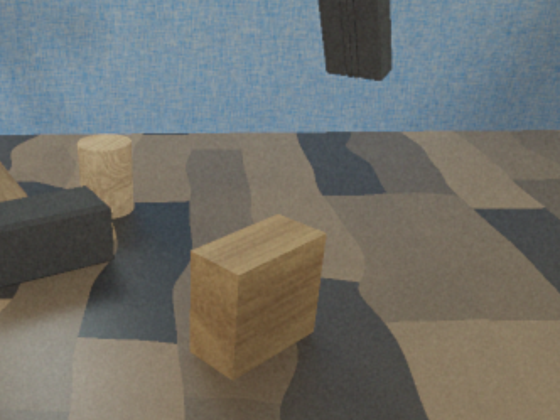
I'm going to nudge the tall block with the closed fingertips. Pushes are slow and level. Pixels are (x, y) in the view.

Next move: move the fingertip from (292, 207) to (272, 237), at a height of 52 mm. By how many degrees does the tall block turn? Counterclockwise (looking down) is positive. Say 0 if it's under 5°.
0

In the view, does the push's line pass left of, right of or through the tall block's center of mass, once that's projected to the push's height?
Through it

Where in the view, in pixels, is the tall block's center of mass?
(256, 293)

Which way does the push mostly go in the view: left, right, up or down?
down
